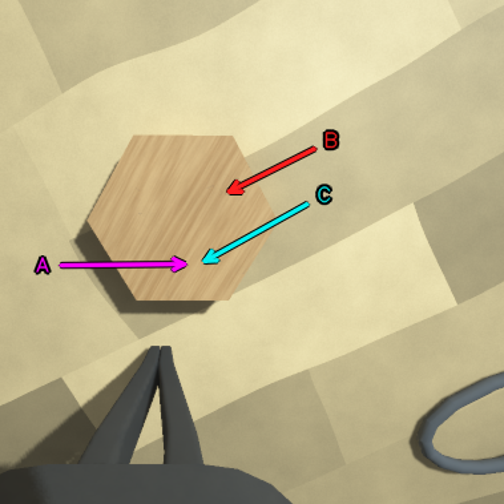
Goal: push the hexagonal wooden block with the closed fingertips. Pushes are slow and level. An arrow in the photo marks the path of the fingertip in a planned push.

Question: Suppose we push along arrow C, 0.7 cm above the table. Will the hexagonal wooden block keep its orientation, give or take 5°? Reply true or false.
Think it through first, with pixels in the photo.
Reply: The push goes from (307, 204) to (205, 260).
In the photo, it goes mostly left.
The center of mass is at (183, 219).
The push's line passes below the center of mass.
Pushing left, below the center of mass, turns it clockwise.
Answer: false
